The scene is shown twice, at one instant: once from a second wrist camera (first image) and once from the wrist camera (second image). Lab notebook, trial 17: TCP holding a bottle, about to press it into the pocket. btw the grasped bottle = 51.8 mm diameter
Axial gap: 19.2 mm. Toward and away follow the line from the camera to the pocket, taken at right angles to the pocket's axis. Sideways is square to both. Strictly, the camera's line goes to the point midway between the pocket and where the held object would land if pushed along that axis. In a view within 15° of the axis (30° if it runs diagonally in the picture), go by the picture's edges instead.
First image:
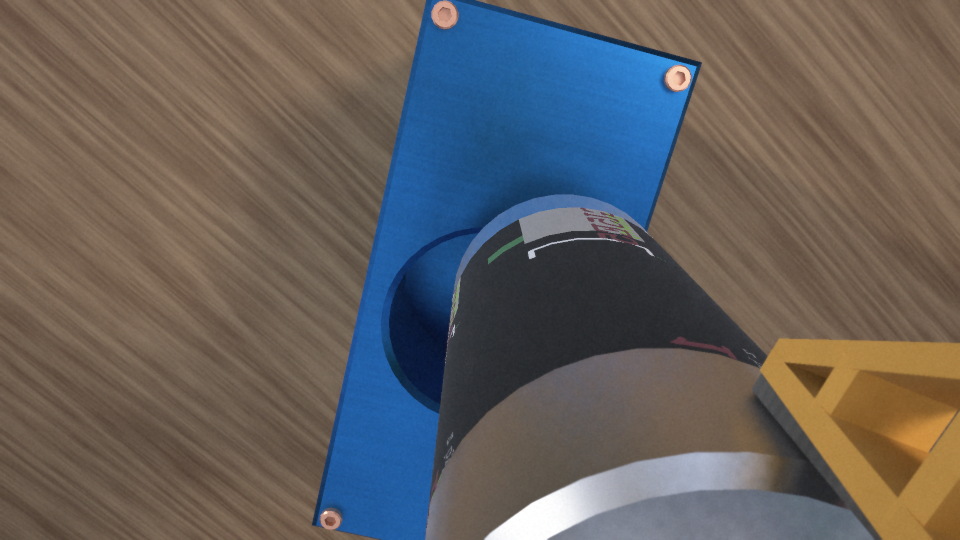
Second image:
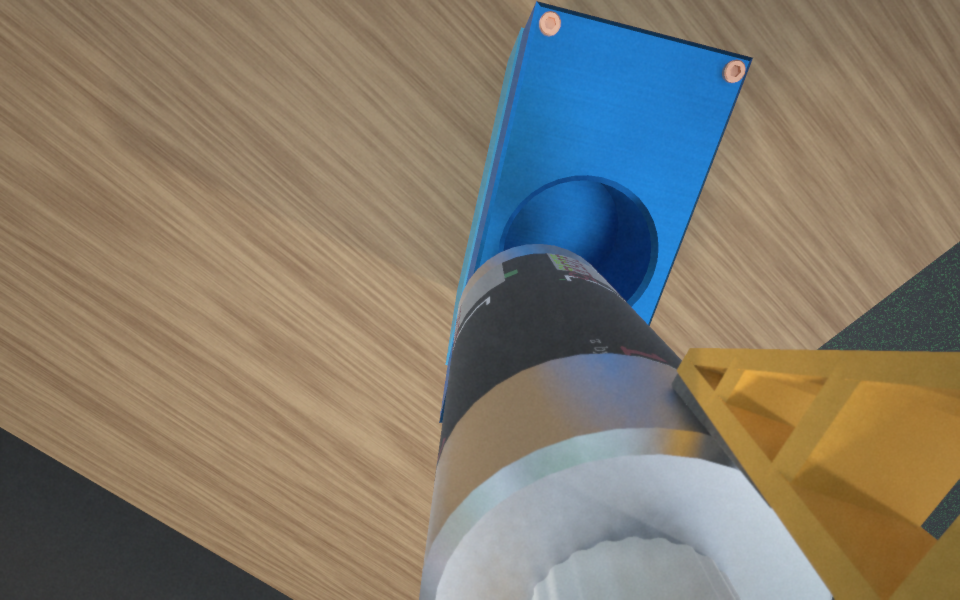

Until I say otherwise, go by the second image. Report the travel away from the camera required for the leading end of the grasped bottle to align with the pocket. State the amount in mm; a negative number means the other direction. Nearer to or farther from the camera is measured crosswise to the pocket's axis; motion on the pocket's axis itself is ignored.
-7.1
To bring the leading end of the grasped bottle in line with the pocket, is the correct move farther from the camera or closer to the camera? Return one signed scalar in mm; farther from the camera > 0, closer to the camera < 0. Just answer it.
-7.1
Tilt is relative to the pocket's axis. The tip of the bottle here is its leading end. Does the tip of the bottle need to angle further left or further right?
Further right
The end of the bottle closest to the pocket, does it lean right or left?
It leans left.
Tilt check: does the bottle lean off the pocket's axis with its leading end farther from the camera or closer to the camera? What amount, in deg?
2° farther
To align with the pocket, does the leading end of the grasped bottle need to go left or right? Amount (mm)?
22.5 mm right
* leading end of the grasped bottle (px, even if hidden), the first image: x=559, y=296
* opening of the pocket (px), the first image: x=485, y=329
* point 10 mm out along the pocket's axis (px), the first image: x=486, y=342
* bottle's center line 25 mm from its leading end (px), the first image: x=572, y=338
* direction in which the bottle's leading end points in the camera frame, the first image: [0.00, -0.31, 0.95]
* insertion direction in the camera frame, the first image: [-0.01, -0.26, 0.97]
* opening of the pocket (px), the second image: x=577, y=257
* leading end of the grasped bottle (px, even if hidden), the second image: x=533, y=318
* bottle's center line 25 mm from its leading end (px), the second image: x=543, y=347
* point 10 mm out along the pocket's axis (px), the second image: x=583, y=265
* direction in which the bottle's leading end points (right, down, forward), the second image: [0.00, -0.31, 0.95]
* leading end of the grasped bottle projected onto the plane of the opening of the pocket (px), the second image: x=528, y=298
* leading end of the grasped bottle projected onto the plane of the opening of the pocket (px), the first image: x=550, y=276
